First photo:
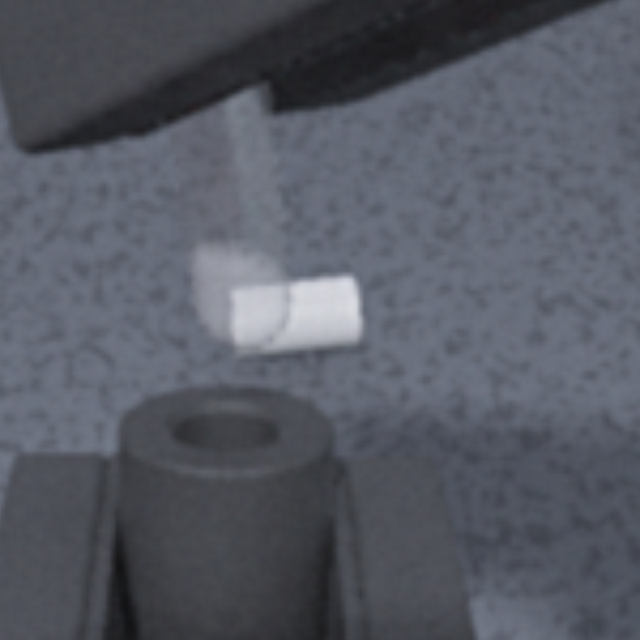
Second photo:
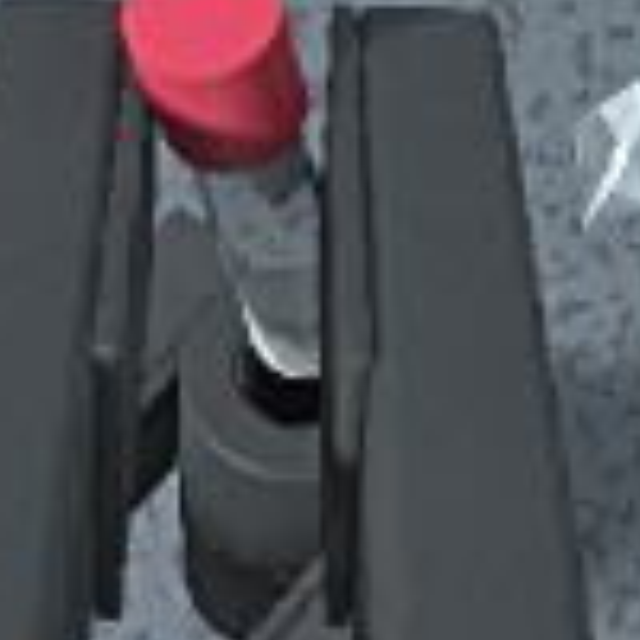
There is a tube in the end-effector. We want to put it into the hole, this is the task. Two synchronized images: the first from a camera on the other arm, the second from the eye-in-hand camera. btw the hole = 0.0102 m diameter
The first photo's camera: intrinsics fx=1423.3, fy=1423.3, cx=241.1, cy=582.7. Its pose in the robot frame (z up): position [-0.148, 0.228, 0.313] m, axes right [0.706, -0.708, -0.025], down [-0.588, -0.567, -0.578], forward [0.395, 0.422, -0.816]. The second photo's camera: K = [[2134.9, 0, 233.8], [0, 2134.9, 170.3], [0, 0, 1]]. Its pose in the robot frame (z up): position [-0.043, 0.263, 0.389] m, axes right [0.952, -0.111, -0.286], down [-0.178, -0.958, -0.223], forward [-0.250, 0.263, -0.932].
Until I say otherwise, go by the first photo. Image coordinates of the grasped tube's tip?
[249, 343]
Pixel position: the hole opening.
[226, 425]
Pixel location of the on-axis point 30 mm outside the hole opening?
[230, 96]
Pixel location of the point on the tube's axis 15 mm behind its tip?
[228, 186]
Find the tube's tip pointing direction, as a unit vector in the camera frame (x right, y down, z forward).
[0.12, 0.78, 0.61]
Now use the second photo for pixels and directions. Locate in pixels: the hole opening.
[299, 368]
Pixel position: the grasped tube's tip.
[312, 347]
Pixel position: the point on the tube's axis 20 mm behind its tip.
[274, 232]
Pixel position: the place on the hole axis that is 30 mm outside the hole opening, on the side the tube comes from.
[316, 191]
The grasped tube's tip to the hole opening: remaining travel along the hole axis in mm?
8.6 mm
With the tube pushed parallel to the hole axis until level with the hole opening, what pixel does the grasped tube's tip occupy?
[307, 391]
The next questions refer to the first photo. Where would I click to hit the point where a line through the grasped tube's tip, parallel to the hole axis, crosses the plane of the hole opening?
[247, 430]
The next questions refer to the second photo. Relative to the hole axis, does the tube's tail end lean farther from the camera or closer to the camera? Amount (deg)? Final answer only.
2.0 degrees closer
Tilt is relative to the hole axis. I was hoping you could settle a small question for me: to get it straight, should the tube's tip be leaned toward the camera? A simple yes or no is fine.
Yes
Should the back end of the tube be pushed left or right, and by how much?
Right, 10.7°
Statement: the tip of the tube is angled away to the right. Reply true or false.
true
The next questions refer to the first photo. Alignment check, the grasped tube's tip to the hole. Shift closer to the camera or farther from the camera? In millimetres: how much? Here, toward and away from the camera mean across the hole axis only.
1.3 mm farther
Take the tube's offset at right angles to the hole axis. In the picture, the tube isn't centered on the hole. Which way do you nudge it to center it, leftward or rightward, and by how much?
Leftward, 2.0 mm
